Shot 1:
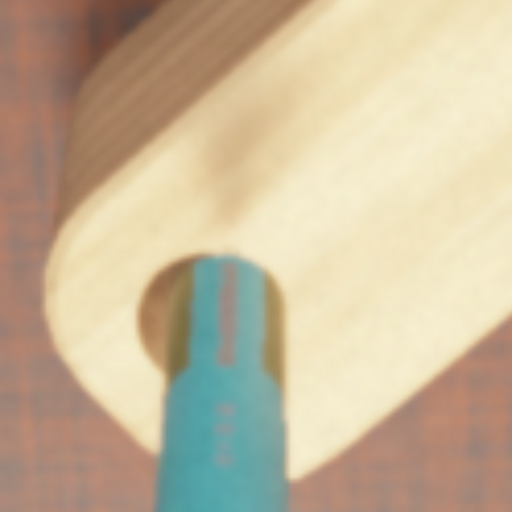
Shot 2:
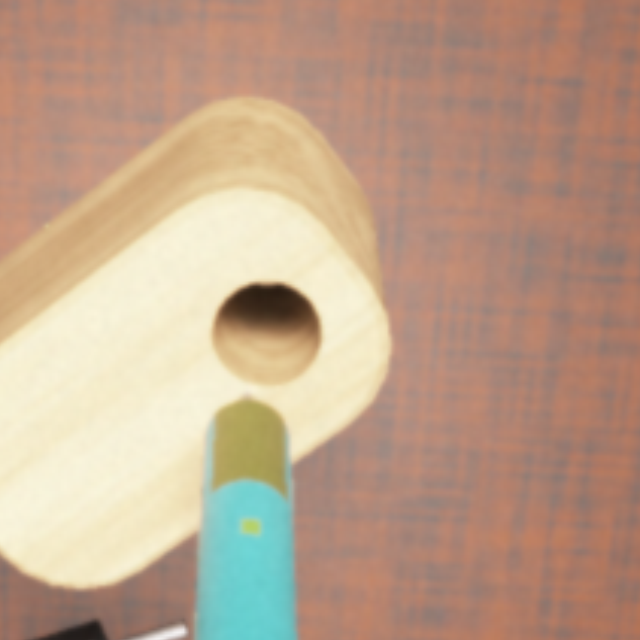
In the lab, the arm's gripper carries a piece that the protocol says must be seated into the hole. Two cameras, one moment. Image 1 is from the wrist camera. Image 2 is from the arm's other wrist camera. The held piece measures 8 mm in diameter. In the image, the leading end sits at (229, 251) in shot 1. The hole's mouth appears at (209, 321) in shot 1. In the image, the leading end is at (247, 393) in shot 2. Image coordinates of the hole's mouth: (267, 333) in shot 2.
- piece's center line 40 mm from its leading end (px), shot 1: (221, 495)
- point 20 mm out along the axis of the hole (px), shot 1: (205, 440)
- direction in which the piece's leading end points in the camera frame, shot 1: [0.01, -0.49, 0.87]
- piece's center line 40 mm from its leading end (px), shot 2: (245, 585)
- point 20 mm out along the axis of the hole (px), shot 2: (267, 415)
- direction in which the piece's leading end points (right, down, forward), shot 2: [0.00, -0.52, 0.85]
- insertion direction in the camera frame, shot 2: [0.00, -0.51, 0.86]
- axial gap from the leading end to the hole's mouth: 1.0 mm
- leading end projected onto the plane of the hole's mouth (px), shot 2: (247, 389)
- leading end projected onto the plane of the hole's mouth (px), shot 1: (229, 246)

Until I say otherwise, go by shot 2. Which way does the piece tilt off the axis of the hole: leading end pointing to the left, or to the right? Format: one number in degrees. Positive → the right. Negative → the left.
0

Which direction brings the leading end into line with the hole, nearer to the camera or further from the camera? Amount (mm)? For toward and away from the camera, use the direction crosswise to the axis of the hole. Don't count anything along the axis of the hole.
nearer, 5.6 mm

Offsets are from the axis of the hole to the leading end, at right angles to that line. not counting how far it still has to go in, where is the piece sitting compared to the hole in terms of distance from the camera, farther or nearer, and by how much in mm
farther, 5.6 mm

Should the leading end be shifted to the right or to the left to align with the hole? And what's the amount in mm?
right, 1.8 mm

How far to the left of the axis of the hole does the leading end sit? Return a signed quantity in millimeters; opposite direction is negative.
1.8
